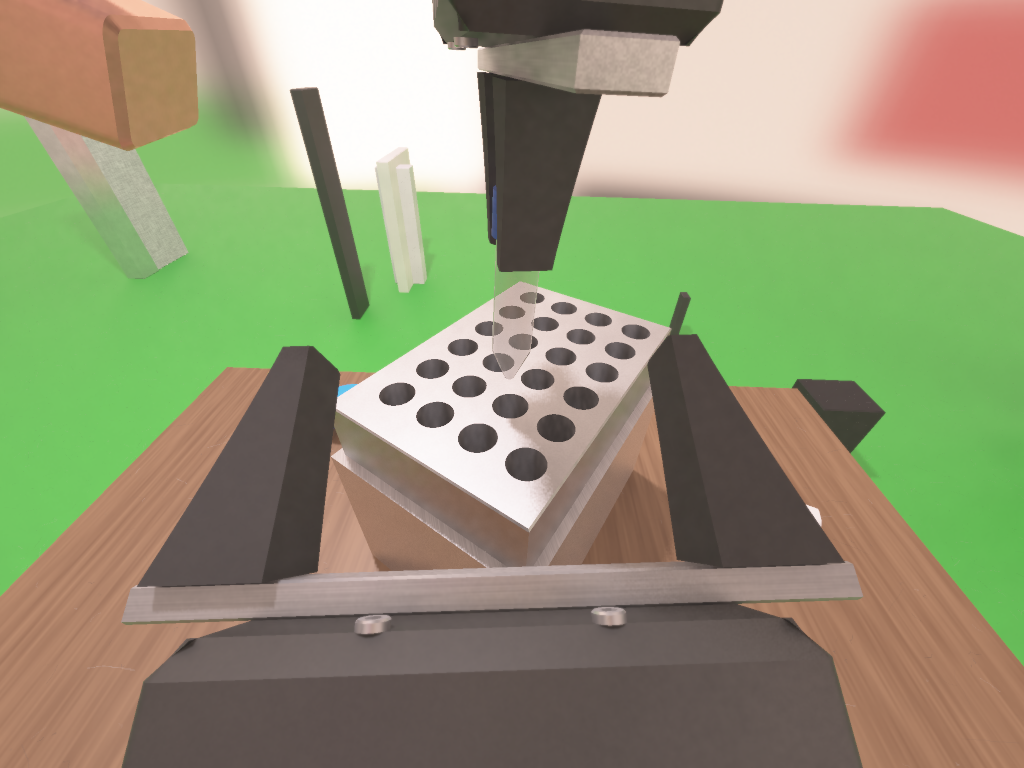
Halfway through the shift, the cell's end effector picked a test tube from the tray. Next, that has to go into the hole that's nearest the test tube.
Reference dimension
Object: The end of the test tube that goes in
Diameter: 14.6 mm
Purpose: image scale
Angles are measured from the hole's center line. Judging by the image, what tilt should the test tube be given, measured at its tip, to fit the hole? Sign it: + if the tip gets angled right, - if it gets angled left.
3°

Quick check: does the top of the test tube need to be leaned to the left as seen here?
Yes.

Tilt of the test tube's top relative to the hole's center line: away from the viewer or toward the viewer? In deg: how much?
1° away

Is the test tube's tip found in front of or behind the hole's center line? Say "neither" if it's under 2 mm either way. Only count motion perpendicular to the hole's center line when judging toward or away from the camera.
neither
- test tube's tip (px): [509, 376]
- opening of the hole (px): [510, 405]
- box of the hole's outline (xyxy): [492, 393, 528, 418]
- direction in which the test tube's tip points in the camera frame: [-0.06, 0.78, 0.62]
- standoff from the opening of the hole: 15.0 mm
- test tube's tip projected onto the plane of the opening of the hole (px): [508, 404]
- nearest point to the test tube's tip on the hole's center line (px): [510, 378]
